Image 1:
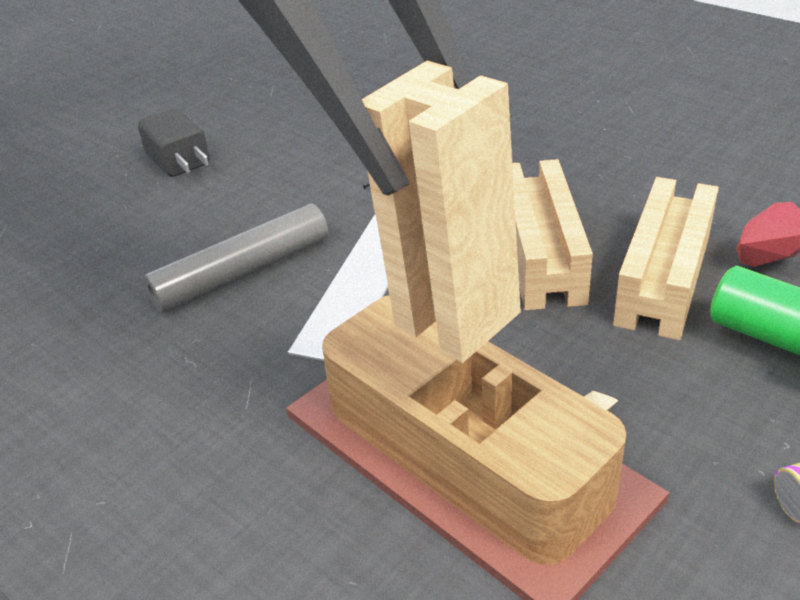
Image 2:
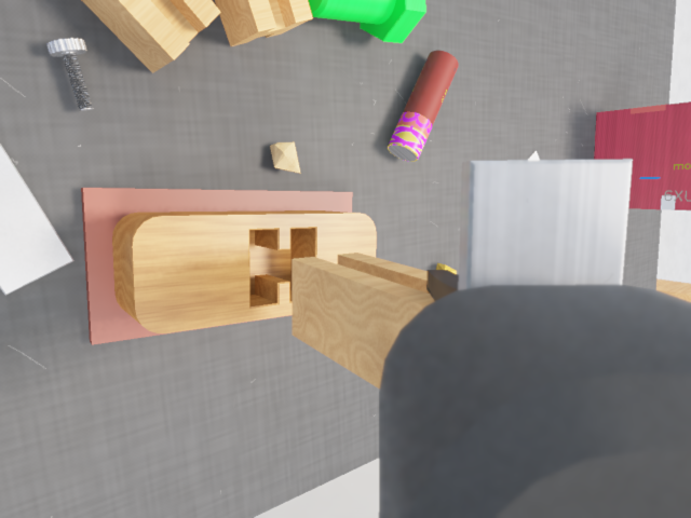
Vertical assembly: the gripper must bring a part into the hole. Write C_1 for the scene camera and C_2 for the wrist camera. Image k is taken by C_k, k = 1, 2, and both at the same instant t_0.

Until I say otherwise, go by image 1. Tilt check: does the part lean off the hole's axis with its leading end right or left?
right
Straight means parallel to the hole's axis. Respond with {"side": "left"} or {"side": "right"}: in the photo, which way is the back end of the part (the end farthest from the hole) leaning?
{"side": "left"}
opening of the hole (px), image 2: [284, 266]
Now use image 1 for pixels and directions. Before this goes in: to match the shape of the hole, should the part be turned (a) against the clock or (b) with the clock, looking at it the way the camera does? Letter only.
b
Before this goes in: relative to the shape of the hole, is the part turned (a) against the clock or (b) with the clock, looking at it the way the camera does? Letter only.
a
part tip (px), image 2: [325, 292]
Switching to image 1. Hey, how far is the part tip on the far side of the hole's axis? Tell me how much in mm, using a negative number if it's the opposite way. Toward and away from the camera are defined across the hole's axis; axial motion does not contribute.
-2.6
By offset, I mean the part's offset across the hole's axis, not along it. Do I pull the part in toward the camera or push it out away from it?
Push it out away from the camera, 2.6 mm.
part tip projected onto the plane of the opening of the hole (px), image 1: [459, 397]
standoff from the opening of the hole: 39.4 mm
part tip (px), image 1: [457, 319]
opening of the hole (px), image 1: [475, 392]
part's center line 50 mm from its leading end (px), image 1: [443, 201]
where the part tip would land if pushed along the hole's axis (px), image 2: [279, 278]
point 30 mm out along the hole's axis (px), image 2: [318, 275]
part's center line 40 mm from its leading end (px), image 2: [384, 317]
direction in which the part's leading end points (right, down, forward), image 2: [-0.54, -0.17, 0.82]
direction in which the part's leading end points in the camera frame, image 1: [0.13, 0.77, 0.63]
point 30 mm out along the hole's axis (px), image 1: [474, 333]
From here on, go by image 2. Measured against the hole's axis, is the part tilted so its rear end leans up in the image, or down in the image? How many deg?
down, 3°
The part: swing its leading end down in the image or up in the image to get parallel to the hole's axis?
down
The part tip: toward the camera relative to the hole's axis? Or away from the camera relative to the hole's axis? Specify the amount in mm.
toward, 0.6 mm
